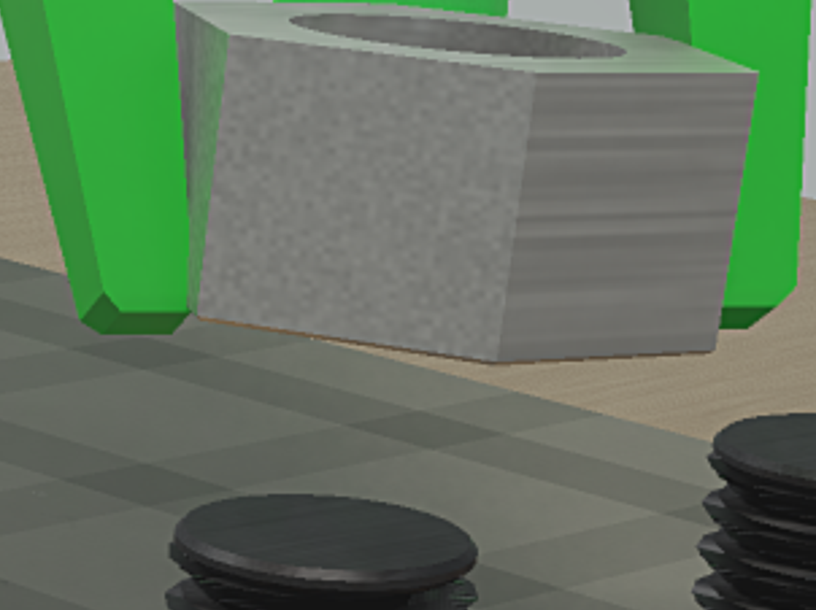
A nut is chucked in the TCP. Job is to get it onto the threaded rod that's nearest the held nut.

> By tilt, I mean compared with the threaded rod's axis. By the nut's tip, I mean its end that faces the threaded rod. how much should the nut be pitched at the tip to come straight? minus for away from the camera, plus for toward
-3°

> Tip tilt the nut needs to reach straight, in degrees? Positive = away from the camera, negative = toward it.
+3°

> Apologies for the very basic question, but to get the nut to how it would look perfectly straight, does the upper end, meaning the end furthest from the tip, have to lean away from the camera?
No

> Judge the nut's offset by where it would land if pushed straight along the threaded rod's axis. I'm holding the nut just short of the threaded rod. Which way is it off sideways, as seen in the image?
Right.

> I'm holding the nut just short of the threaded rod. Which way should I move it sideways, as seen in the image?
Left.

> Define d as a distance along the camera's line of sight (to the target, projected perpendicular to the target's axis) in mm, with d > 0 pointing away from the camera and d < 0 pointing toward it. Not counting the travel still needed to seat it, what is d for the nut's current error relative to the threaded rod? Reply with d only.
1.7

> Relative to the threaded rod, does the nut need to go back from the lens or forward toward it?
Forward toward the lens, 1.7 mm.

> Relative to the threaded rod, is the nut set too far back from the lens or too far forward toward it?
Too far back from the lens, 1.7 mm.

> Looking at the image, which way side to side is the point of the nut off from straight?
Left

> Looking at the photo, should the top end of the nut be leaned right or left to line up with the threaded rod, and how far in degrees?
Left, 2°

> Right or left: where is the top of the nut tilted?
right
